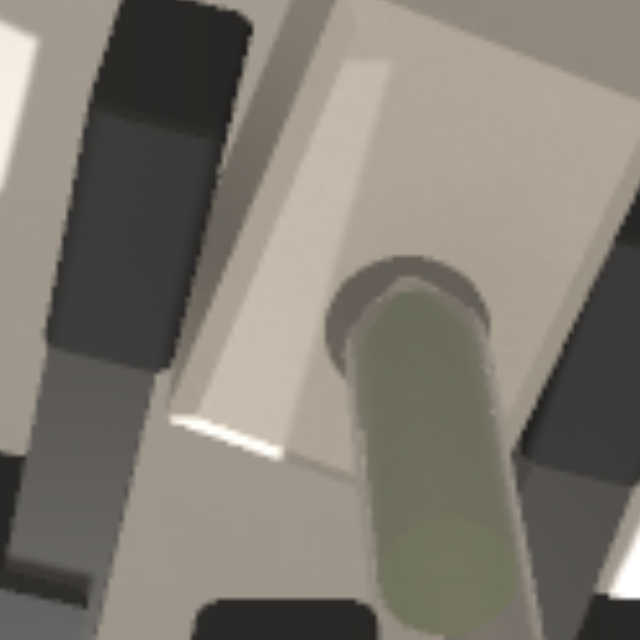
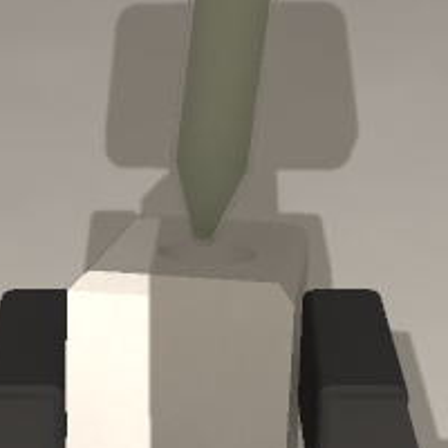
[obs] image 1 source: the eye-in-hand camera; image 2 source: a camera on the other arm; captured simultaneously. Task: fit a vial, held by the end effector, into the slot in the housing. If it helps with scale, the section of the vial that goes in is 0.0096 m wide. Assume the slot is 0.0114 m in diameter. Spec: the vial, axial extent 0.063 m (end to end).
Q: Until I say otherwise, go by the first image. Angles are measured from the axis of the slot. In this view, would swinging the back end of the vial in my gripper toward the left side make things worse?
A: No
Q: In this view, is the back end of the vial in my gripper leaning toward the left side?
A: No
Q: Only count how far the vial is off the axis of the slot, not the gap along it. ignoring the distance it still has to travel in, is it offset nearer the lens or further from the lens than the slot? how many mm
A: nearer the lens, 3.2 mm
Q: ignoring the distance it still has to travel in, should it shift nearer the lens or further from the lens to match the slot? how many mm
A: further from the lens, 3.2 mm
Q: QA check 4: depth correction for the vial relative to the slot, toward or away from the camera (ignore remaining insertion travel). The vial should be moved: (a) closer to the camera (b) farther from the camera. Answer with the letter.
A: b
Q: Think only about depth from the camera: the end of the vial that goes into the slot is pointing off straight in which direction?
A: Toward the camera
